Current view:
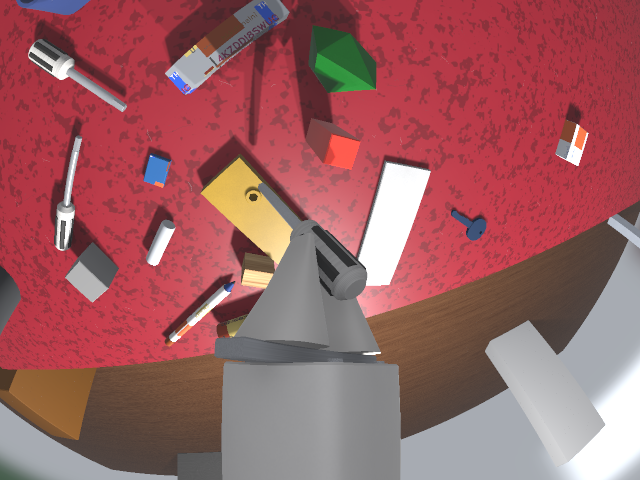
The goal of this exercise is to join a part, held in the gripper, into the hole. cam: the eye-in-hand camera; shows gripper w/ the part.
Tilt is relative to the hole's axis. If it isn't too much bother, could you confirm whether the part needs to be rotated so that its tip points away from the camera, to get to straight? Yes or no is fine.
Yes
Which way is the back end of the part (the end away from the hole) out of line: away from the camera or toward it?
Away from the camera
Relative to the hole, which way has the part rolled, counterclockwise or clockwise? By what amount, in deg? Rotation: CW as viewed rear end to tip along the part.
Can't tell exactly from this view: somewhere between 1 degree clockwise and 29 degrees counterclockwise. I'd look again from closer, or from another side.
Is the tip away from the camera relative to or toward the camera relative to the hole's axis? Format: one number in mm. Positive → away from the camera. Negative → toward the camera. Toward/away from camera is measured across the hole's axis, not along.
-10
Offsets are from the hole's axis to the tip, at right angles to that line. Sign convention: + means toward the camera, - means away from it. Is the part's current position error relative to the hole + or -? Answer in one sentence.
The error is +.
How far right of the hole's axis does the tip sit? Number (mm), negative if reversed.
6
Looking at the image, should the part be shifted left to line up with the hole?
Yes
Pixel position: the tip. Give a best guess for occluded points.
[261, 186]
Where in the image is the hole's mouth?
[253, 197]
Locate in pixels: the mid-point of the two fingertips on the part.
[316, 245]
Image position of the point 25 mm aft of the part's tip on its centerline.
[277, 203]
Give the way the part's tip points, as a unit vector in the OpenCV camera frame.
[-0.51, -0.53, 0.67]
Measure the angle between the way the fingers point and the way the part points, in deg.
38 degrees
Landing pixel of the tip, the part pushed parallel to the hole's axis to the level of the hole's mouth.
[261, 182]
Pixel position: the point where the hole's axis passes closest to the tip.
[253, 201]
